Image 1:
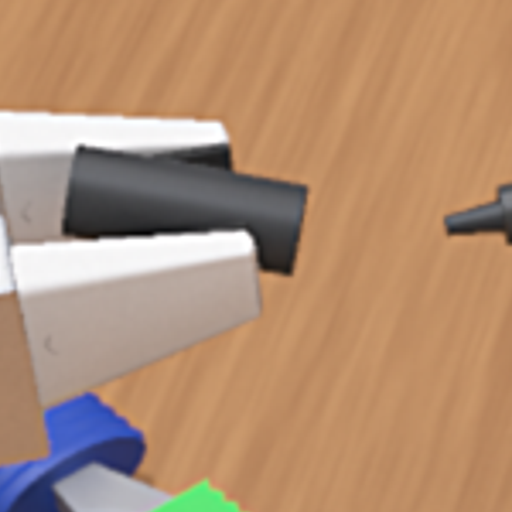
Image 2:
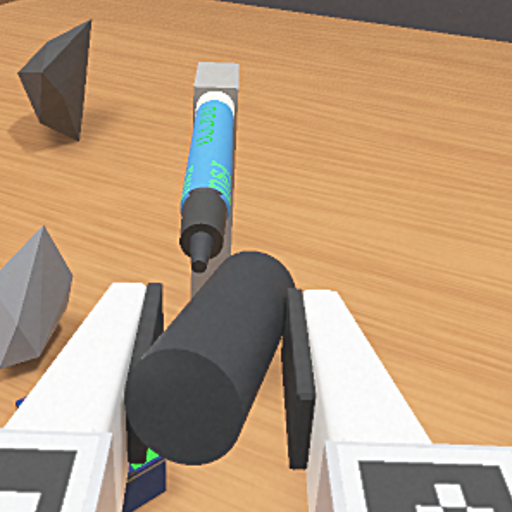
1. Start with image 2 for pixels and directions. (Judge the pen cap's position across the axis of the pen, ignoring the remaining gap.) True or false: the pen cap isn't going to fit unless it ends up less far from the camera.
False
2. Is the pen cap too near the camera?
Yes
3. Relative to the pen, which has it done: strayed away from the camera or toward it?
toward
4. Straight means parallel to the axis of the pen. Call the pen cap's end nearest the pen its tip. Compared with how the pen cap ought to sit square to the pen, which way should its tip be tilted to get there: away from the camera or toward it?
Toward it
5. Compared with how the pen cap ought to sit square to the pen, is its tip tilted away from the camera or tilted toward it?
Away from the camera
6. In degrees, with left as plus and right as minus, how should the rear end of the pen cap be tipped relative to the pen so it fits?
-15°
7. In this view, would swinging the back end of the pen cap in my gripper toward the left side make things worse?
Yes
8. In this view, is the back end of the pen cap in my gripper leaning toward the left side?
Yes
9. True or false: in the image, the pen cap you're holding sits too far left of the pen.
False
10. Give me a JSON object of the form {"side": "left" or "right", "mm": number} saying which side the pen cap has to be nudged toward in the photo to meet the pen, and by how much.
{"side": "left", "mm": 10}
